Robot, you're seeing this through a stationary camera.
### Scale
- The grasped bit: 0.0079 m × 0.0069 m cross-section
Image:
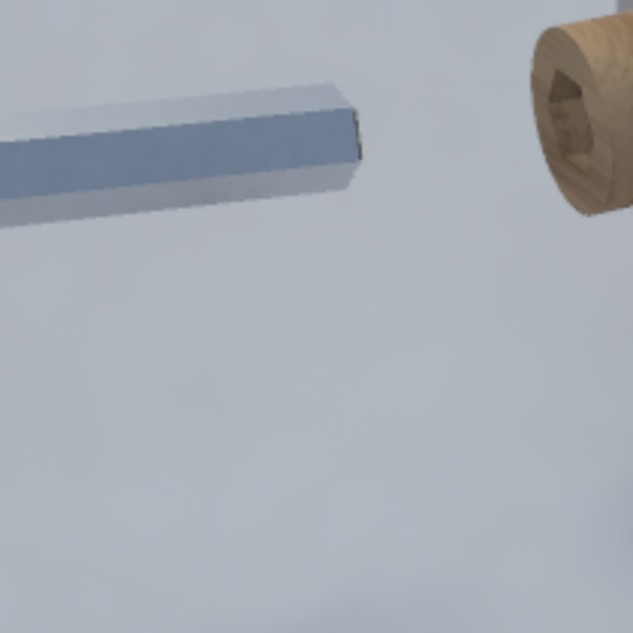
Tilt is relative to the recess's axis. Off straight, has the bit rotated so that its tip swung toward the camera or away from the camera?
Away from the camera
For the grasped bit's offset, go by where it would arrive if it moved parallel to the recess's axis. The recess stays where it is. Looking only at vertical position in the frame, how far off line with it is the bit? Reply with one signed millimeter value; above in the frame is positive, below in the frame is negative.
+3 mm
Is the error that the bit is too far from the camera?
No
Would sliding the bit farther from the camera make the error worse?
No
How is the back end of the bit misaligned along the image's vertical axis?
Tilted up
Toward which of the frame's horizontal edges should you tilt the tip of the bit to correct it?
Toward the top edge
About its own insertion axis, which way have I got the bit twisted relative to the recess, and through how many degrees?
Clockwise, through 9 degrees.
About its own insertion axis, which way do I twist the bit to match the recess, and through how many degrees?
Counterclockwise, through 9 degrees.
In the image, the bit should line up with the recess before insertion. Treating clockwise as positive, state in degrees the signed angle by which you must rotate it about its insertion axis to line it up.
-9°
